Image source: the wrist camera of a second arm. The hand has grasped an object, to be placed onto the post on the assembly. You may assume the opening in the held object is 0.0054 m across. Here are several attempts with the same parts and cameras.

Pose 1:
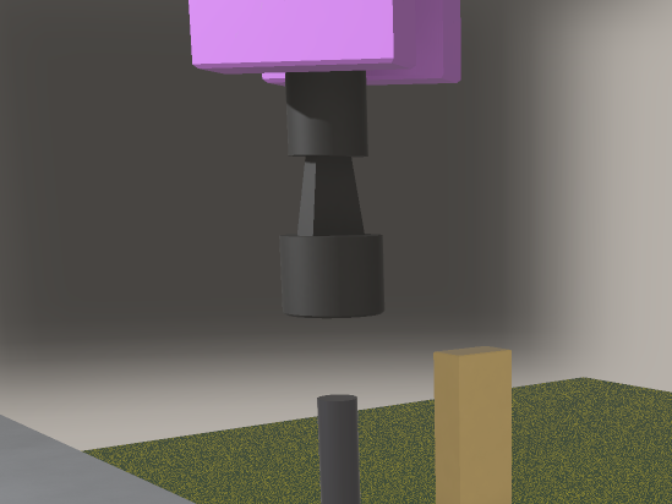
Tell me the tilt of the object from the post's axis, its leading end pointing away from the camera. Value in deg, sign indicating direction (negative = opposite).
0
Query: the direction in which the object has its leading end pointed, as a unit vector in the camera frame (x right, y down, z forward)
[0.00, 0.98, 0.22]

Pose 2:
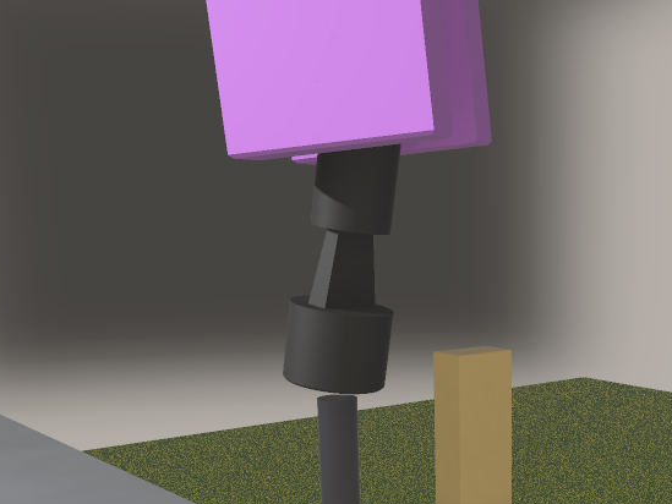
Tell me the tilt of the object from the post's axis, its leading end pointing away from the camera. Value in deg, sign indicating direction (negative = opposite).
+4
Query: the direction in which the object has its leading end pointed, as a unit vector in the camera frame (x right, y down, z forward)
[-0.15, 0.96, 0.25]

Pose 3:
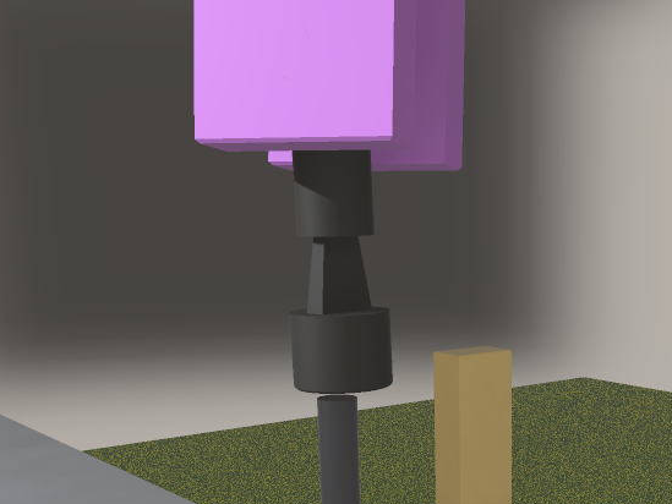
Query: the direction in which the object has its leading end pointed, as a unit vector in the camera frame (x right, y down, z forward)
[0.02, 0.98, 0.22]

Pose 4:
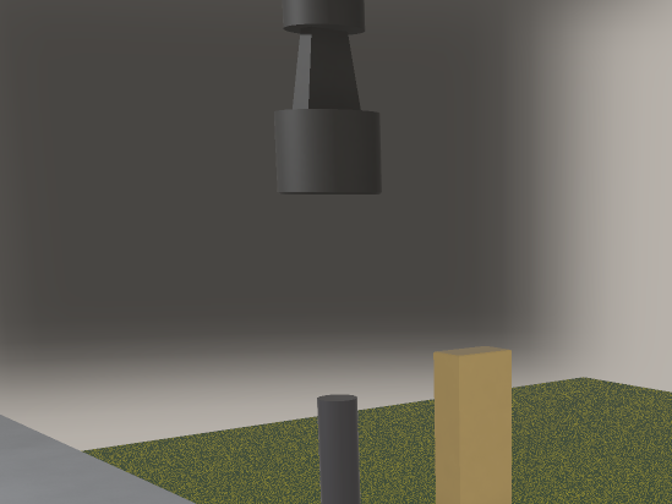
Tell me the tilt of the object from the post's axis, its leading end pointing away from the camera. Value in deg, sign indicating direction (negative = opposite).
0
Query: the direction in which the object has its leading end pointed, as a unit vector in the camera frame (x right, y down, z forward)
[0.00, 0.98, 0.22]

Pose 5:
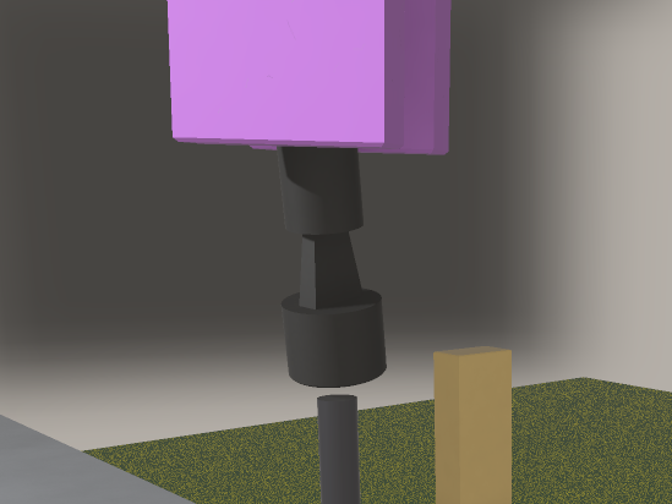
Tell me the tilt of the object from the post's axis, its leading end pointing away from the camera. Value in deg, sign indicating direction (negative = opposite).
+10
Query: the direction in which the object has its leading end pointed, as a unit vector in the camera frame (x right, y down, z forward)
[0.02, 0.92, 0.40]

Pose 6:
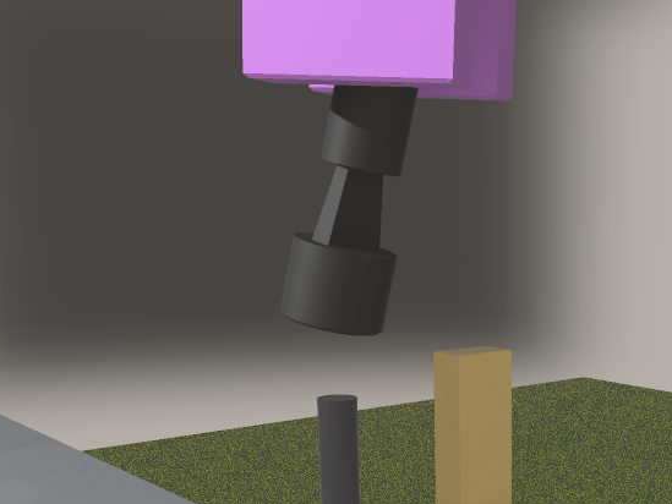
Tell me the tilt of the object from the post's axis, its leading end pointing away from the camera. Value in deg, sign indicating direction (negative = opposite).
+5
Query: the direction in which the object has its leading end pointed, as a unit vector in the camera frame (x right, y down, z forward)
[-0.23, 0.94, 0.26]

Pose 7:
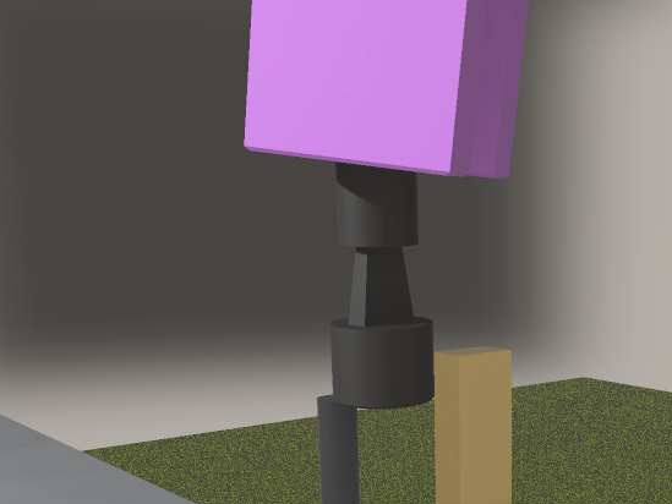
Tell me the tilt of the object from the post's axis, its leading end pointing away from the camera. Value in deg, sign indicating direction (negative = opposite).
+2
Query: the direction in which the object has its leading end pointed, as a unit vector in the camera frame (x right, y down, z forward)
[0.00, 0.97, 0.25]
